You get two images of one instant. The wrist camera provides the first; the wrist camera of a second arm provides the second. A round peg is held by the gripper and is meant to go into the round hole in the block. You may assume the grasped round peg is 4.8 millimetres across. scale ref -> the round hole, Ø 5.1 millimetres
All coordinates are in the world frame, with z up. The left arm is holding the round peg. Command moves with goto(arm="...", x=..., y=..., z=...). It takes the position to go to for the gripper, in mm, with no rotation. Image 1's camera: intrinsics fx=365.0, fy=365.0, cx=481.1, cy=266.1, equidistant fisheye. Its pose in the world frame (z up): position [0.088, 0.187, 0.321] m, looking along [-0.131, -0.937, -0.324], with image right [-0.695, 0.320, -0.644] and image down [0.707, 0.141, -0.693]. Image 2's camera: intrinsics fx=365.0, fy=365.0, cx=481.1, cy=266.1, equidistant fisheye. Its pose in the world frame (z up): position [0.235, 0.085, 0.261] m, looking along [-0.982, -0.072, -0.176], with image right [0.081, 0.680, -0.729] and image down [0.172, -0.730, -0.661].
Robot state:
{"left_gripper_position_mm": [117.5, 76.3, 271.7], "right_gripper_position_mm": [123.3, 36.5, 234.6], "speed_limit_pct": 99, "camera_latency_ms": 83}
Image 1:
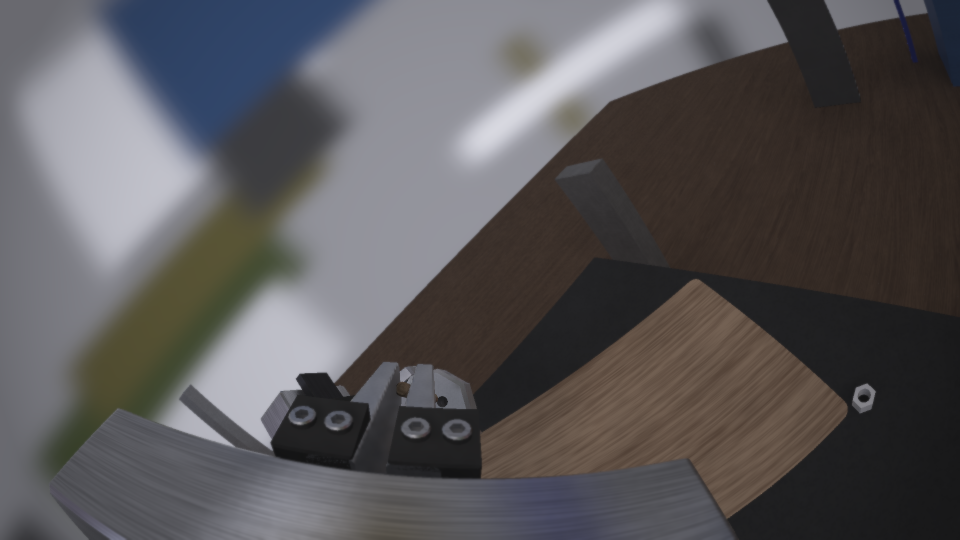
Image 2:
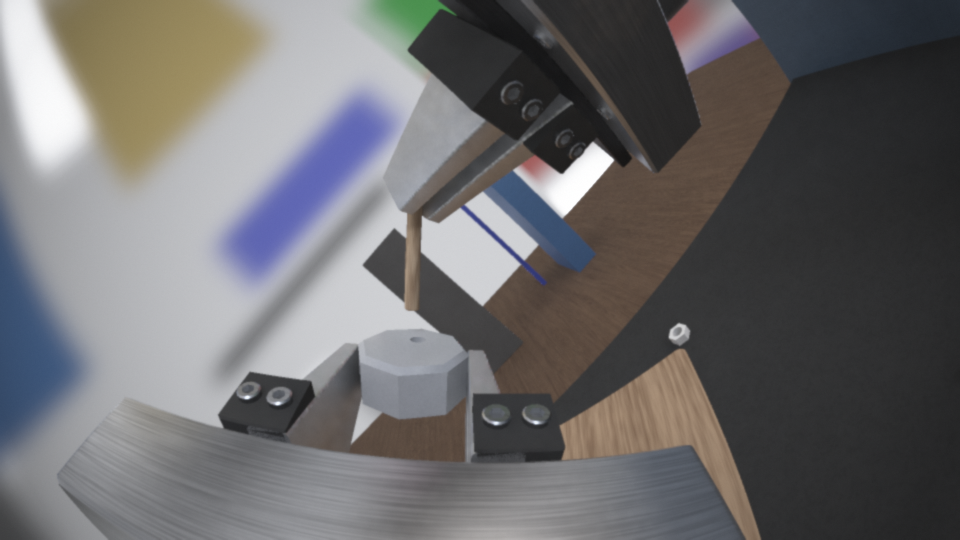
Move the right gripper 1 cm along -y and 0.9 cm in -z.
goto(arm="right", x=123.3, y=26.5, z=225.6)
